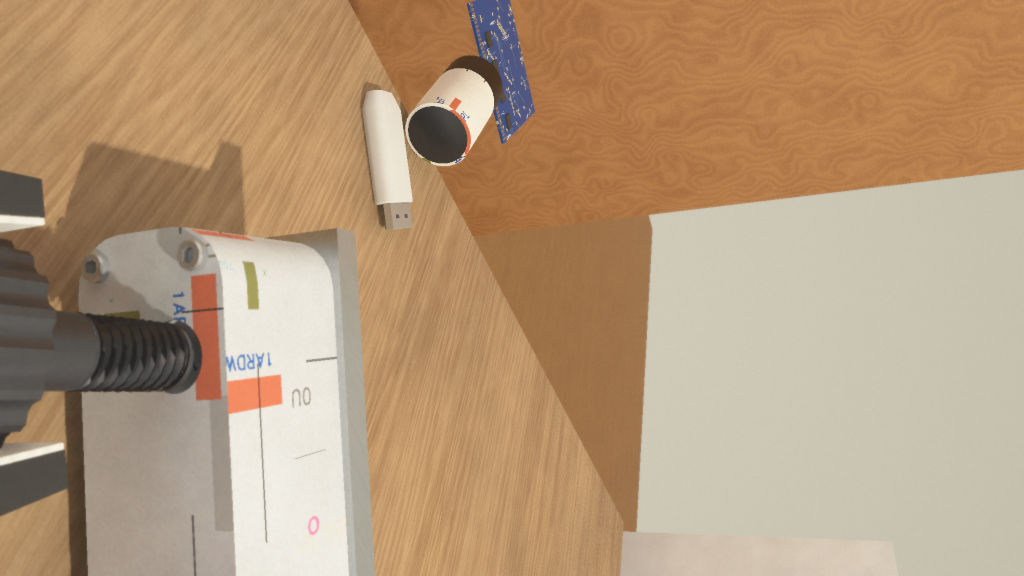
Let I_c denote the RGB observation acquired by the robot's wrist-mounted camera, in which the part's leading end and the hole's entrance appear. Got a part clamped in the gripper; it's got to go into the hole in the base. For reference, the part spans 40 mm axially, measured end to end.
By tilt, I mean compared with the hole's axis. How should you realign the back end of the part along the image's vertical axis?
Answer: Tilt it down
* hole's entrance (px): [173, 356]
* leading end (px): [169, 357]
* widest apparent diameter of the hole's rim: 74 px
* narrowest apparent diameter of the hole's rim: 56 px
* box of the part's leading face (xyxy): [144, 323, 195, 390]
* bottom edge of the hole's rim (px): [175, 394]
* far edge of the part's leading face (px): [144, 359]
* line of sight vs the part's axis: 46.5°
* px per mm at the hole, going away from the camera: 4.4
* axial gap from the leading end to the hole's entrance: 0.0007 m
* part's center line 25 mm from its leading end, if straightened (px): [23, 368]
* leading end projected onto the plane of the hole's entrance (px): [172, 356]
